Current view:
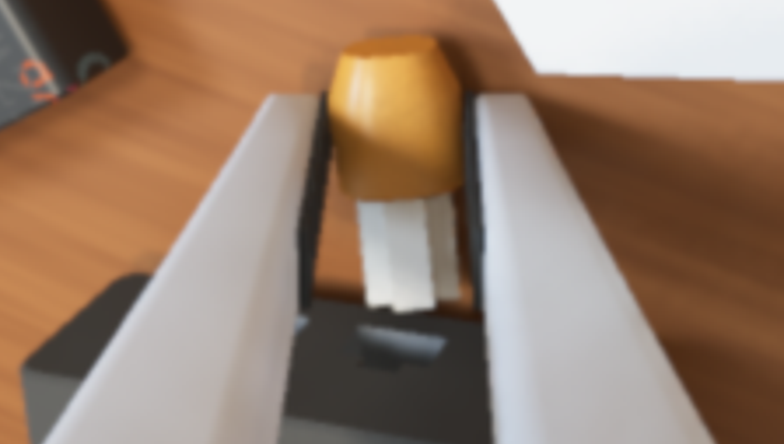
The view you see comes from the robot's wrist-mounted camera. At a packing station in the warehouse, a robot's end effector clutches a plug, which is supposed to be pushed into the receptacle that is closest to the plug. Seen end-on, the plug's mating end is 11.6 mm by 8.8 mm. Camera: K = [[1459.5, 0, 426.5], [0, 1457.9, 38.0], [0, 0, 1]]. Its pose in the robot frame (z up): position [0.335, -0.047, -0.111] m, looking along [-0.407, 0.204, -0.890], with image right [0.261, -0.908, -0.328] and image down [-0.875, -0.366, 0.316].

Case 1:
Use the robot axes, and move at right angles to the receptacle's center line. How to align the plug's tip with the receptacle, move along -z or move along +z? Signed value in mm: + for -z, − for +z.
-6.5

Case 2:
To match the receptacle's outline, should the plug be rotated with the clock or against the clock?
with

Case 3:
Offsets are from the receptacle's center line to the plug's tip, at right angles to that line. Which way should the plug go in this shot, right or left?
It should go left.

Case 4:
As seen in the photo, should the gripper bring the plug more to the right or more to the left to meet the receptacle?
It should bring it more to the left.

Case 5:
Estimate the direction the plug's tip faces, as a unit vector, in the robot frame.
[-0.92, -0.38, 0.04]

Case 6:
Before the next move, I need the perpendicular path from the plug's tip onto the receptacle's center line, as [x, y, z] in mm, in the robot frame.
[-0.2, 0.7, 6.5]

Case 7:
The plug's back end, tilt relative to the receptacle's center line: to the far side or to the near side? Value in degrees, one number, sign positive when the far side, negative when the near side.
4

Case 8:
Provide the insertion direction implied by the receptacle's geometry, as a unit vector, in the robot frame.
[-0.95, -0.31, 0.00]

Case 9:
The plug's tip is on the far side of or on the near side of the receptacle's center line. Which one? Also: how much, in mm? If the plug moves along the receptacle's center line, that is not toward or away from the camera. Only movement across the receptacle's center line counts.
5.8 mm to the far side

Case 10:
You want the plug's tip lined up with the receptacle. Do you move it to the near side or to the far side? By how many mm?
5.8 mm to the near side

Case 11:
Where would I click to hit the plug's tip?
(414, 291)

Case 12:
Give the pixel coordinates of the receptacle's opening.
(392, 346)

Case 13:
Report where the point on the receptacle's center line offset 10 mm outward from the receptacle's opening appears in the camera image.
(389, 275)

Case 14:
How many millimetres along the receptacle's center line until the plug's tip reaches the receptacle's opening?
4.4 mm

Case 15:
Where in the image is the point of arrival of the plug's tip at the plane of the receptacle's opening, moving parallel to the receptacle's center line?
(415, 321)

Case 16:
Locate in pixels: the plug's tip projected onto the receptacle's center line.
(391, 315)

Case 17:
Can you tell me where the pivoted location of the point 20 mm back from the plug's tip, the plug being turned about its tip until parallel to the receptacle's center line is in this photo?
(409, 149)
